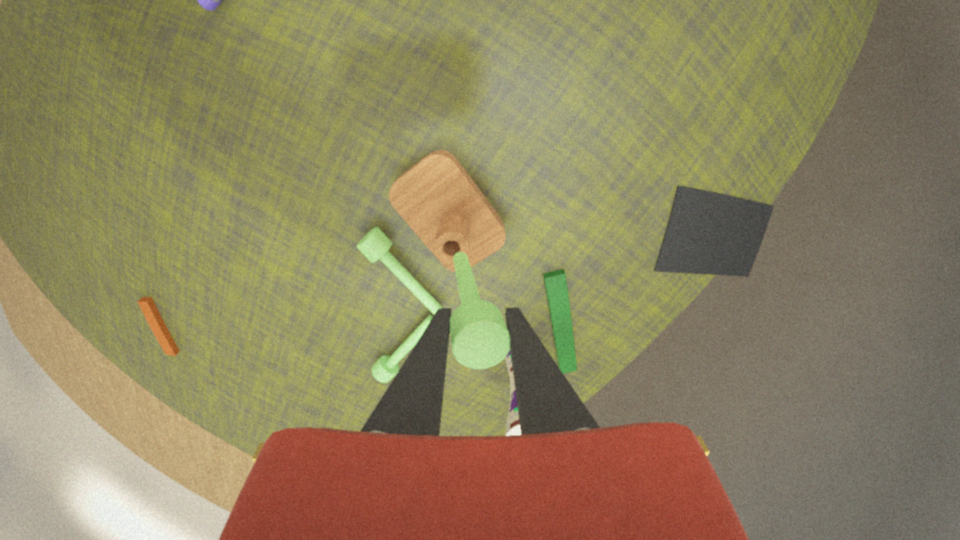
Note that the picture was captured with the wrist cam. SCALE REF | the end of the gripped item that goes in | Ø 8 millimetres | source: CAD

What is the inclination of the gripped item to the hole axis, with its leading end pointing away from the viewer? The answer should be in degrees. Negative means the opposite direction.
7
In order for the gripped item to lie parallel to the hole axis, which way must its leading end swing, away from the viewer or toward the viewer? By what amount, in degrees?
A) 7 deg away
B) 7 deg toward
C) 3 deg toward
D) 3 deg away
B
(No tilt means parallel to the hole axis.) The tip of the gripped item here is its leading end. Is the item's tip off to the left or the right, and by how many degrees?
The left, 6°
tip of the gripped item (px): (460, 258)
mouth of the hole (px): (451, 248)
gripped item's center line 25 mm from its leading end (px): (465, 278)
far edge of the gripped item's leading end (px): (459, 265)
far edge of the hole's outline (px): (450, 256)
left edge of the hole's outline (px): (442, 247)
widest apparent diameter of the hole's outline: 17 px
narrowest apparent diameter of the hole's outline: 16 px
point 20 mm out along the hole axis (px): (449, 265)
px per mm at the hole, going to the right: 1.8
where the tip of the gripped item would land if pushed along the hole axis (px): (461, 248)
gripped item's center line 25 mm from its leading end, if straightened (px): (458, 283)
